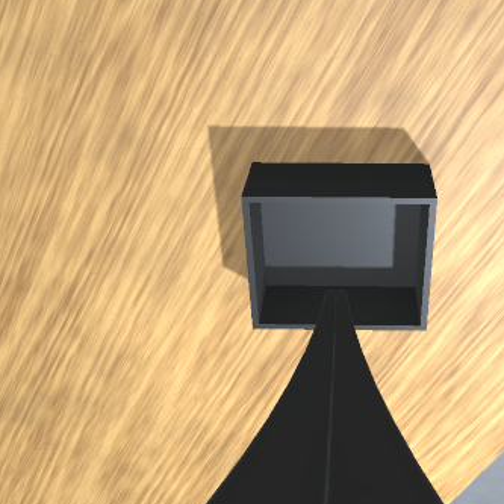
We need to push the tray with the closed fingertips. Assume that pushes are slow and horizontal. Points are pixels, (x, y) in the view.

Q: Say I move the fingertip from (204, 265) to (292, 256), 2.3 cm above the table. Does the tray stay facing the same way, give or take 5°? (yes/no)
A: yes
